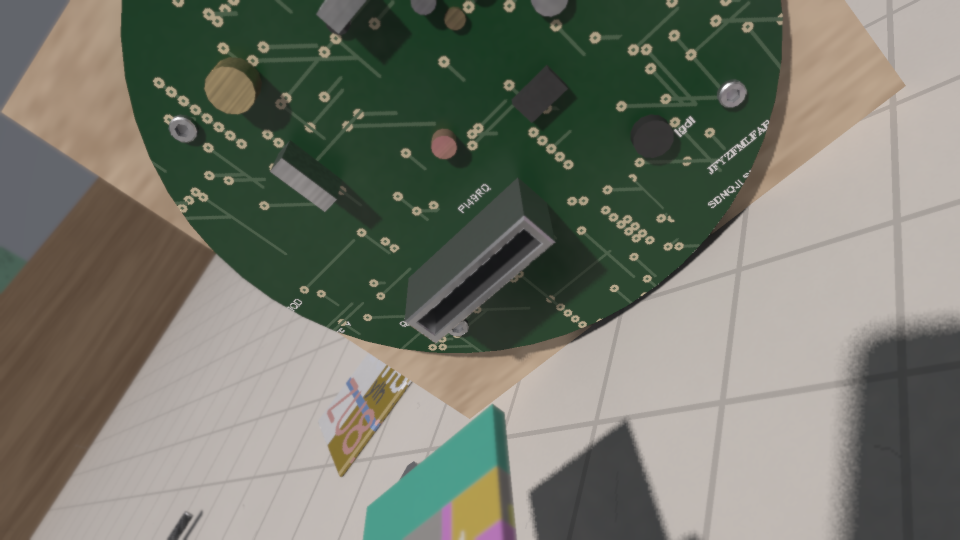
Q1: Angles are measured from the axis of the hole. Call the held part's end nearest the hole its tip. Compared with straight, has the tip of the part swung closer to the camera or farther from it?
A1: farther
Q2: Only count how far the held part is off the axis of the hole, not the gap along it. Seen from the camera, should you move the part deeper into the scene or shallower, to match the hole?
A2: Shallower
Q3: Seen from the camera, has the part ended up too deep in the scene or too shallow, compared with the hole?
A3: Too deep
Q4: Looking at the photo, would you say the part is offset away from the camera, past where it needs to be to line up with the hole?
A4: Yes
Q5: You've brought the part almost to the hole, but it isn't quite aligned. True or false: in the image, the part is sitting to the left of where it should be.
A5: True
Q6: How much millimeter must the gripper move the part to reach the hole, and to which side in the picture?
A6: 6.6 mm to the right
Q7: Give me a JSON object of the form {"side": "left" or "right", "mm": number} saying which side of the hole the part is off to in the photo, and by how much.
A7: {"side": "left", "mm": 6.6}
